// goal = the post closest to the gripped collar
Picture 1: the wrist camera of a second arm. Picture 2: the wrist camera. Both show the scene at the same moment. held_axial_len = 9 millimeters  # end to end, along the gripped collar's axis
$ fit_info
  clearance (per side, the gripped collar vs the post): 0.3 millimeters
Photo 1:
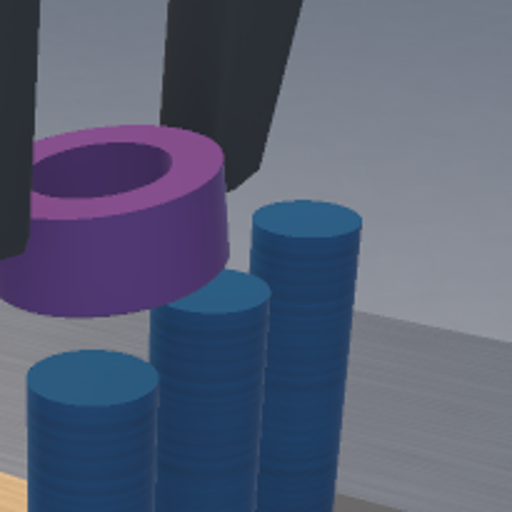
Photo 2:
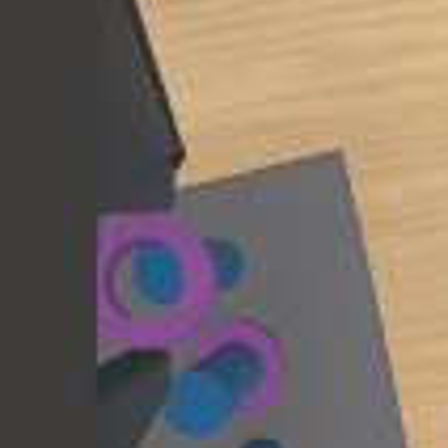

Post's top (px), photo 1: [92, 377]
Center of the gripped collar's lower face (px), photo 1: [108, 266]
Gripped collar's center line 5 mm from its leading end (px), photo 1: [102, 210]
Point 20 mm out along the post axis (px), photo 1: [94, 150]
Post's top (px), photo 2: [166, 270]
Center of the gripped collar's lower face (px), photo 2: [152, 283]
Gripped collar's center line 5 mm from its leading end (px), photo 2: [147, 280]
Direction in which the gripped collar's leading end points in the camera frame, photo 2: [0.18, 0.15, 0.97]
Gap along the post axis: 9.7 mm
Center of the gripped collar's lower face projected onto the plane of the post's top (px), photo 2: [165, 281]
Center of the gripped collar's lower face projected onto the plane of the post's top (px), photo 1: [106, 371]

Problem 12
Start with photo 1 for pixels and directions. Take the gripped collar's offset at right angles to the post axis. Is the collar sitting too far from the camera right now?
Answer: Yes

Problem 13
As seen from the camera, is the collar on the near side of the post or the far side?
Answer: far

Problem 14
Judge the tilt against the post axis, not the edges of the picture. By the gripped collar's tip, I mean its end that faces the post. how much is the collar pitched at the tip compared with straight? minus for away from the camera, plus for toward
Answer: -2.2°

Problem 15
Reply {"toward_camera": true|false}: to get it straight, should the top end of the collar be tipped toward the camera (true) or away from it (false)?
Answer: {"toward_camera": false}

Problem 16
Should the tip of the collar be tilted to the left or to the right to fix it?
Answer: The tip should be tilted to the left.
